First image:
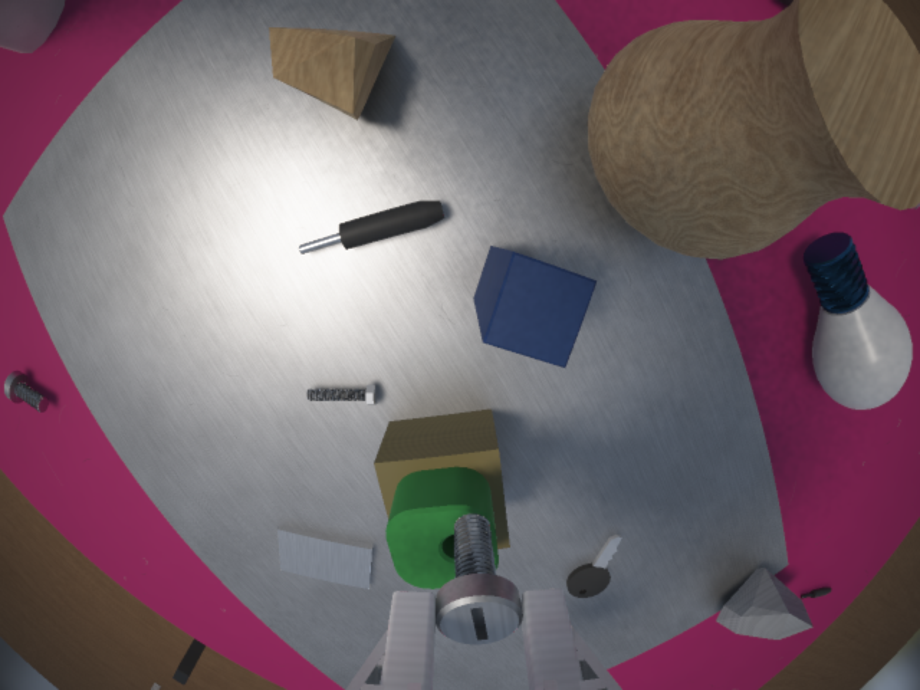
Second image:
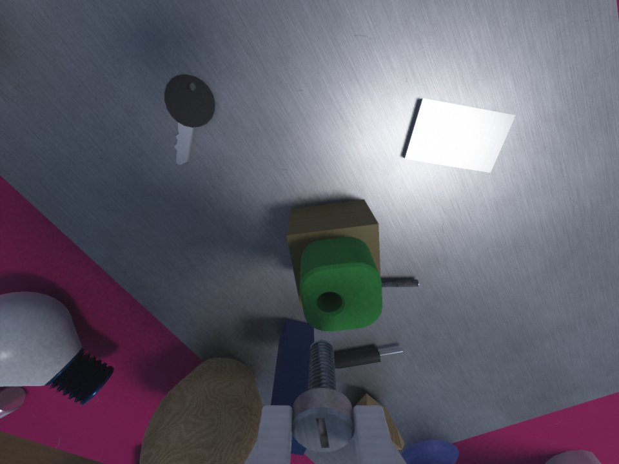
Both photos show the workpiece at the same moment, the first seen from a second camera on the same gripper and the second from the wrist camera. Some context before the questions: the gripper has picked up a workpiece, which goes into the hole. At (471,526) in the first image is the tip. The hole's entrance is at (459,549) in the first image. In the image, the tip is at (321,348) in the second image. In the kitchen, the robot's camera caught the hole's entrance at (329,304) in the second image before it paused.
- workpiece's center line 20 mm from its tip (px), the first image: (476,580)
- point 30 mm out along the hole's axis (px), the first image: (459,621)
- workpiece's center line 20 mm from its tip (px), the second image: (322,392)
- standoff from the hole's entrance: 8.7 mm
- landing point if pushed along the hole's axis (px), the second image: (320,332)
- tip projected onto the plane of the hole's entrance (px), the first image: (470,508)
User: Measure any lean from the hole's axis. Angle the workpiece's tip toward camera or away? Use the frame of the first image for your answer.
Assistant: away
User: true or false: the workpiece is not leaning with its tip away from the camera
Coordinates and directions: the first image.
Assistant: true
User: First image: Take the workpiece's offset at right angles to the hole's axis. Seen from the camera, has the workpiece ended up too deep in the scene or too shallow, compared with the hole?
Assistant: Too shallow
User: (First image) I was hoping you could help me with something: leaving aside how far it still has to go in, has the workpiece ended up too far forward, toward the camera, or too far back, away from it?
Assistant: forward
